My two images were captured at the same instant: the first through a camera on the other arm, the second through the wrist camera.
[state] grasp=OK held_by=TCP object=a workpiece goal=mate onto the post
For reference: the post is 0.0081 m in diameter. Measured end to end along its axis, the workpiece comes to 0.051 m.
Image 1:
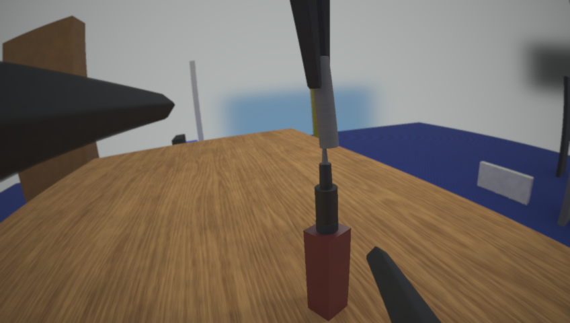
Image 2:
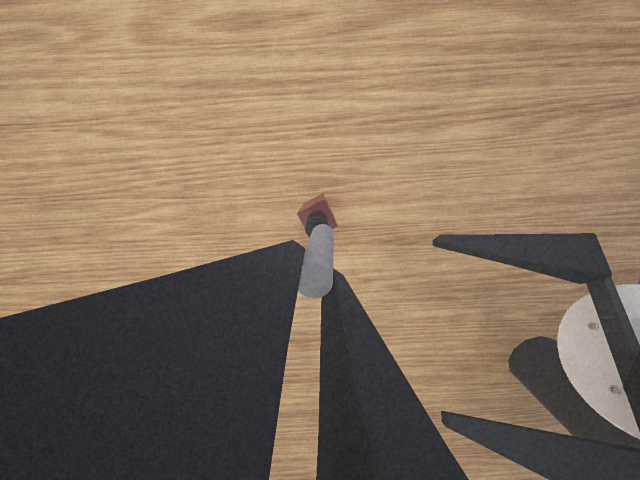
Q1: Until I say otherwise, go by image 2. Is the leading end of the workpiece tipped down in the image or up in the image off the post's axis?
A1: up
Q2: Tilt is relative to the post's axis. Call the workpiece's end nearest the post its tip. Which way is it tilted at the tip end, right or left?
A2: right
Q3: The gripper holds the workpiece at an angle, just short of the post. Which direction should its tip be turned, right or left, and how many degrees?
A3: Left, 4 degrees
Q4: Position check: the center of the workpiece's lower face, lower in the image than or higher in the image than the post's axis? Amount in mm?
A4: higher, 1.9 mm
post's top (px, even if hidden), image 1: (324, 147)
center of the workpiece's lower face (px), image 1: (329, 146)
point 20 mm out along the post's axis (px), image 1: (322, 113)
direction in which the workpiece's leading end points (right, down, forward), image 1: [0.13, 0.97, 0.21]
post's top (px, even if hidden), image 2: (316, 238)
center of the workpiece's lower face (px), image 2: (322, 235)
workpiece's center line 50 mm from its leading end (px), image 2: (313, 280)
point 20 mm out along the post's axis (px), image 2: (315, 250)
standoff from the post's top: 1.0 mm
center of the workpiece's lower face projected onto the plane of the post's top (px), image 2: (322, 234)
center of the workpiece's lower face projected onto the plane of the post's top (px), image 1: (329, 148)
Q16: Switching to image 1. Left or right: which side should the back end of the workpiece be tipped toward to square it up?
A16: Right
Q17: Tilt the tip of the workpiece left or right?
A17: Left
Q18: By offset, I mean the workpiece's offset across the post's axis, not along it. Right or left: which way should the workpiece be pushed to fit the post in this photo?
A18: It should be pushed to the left.
